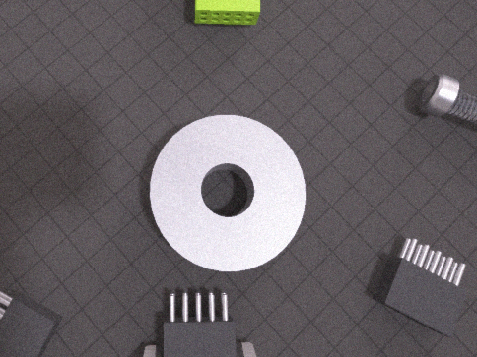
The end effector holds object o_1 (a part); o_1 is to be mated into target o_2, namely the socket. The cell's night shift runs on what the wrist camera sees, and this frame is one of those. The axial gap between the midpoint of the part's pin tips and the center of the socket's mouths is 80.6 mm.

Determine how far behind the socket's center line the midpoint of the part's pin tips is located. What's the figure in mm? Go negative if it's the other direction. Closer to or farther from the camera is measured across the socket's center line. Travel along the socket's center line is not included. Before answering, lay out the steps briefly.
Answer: Leading end at (198, 294), socket at (226, 17)
Gap along the axis ≈ 80.6 mm
Pushed straight in, it lands at (203, 20)
Its miss has a component of 3.0 px away from the viewer
Scale that way ≈ 1.47 px/mm
Offset = 3.0 / 1.47 = 2.0 mm
=> 2.0
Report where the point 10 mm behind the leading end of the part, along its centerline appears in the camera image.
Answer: (198, 334)
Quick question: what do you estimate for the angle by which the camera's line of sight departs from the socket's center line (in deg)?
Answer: 63
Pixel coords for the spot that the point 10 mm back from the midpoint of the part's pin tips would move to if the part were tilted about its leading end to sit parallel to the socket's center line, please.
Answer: (197, 334)
